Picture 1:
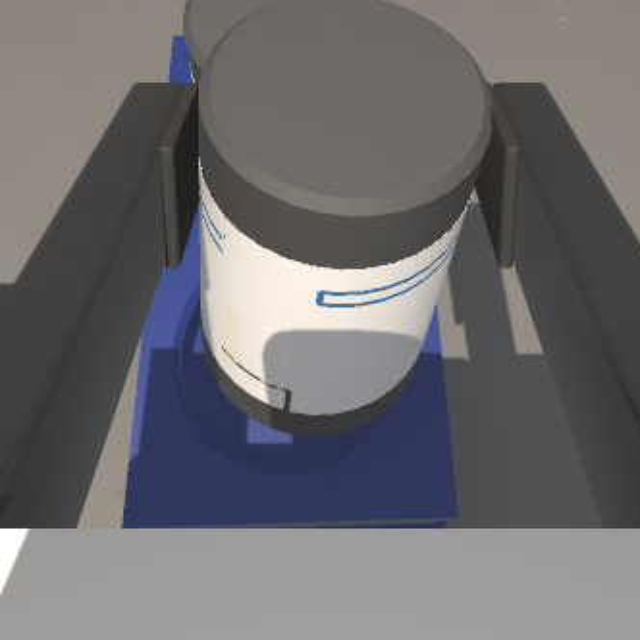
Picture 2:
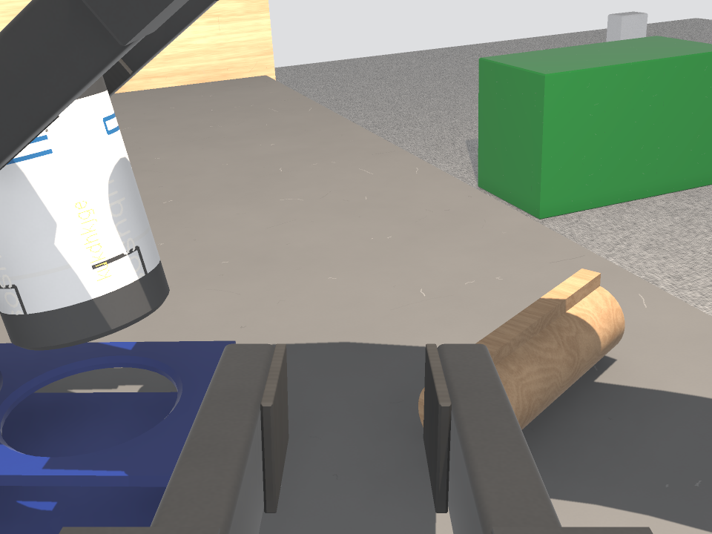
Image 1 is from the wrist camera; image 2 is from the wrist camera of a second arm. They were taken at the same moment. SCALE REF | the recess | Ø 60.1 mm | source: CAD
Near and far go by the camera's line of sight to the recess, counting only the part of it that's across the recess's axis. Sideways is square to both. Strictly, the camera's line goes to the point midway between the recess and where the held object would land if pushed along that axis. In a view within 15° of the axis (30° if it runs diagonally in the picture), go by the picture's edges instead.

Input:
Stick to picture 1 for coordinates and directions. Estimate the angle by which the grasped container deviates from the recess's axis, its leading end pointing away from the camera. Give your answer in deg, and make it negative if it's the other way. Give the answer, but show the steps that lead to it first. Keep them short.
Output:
Leading end at (311, 327)
50 mm back along its center line: (329, 211)
If it were straight, that would be at (311, 248)
The difference has a component of 37.9 px away from the camera
At about 4.51 px/mm, that's 37.9 / 4.51 = 8.4 mm
Its upper end leans asin(8.4 / 50) = 10° that way, so its leading end points towards the camera
So: -10

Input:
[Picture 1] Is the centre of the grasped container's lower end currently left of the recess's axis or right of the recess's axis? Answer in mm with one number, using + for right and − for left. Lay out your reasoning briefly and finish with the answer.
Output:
Leading end at (311, 327), recess at (287, 347)
Gap along the axis ≈ 29.8 mm
Pushed straight in, it lands at (311, 362)
Its miss has a component of 22.8 px right
Scale that way ≈ 3.6 px/mm
Offset = 22.8 / 3.6 = 6.3 mm
So: 6.3

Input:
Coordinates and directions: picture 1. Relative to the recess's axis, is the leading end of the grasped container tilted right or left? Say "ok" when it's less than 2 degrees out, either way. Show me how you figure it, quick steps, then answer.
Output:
Leading end at (311, 327)
50 mm back along its center line: (329, 211)
If it were straight, that would be at (311, 248)
The difference has a component of 19.4 px right
At about 4.77 px/mm, that's 19.4 / 4.77 = 4.1 mm
Its upper end leans asin(4.1 / 50) = 5° that way, so its leading end points left
So: Left

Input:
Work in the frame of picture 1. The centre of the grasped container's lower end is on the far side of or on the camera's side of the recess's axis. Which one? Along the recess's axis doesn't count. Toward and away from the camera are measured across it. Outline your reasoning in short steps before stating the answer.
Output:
Picture 1: leading end at (311, 327), recess at (287, 347)
Picture 2: leading end at (93, 317), recess at (90, 401)
Let g be the gap along the axis, d the offset away from picture 1's camera, and s the offset to the right in picture 1
s ≈ 6.3 mm
In picture 1 it looks 4.0 mm out along the axis: 0.29 g + 0.96 d - 0.04 s = 4.0
In picture 2 it looks 27.7 mm out along the axis: 0.87 g + 0.22 d + 0.45 s = 27.7
Solving: g = 29.7 mm, d = -4.6 mm
So: Camera's side
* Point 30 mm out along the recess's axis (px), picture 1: (285, 310)
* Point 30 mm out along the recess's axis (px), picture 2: (73, 325)
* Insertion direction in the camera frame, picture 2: [0.05, 0.92, 0.40]
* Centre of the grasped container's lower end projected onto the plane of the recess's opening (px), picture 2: (108, 391)
